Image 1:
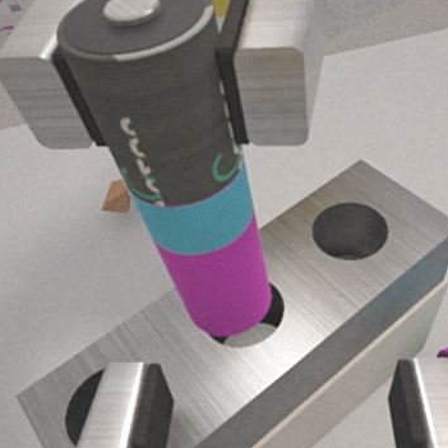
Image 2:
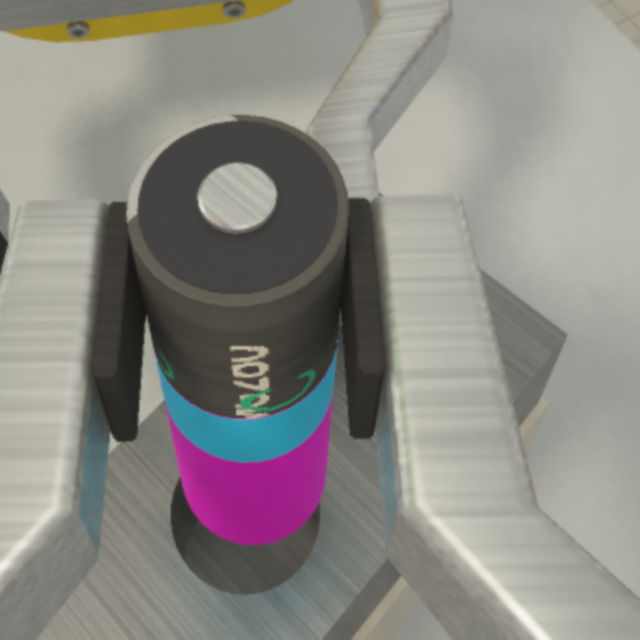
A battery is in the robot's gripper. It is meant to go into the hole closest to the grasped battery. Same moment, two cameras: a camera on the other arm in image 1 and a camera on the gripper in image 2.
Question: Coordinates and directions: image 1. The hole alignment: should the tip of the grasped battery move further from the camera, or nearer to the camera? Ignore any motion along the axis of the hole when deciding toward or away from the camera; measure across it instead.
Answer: Further

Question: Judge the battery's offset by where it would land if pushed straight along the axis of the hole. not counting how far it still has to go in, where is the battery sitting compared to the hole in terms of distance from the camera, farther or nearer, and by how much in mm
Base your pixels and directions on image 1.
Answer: nearer, 2 mm
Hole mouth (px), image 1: (242, 310)
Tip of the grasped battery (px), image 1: (229, 299)
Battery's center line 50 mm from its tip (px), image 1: (175, 136)
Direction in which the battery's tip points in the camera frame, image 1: [0.09, 0.59, 0.81]
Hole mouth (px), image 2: (245, 510)
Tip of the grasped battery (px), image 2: (253, 466)
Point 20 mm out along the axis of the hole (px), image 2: (240, 462)
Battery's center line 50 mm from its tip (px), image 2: (243, 302)
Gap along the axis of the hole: 10 mm
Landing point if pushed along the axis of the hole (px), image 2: (255, 489)
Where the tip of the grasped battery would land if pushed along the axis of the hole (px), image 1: (235, 319)

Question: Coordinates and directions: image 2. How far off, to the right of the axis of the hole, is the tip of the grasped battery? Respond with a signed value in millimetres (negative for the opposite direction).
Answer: 2

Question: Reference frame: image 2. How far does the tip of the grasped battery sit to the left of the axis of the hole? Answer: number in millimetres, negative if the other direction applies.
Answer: -2
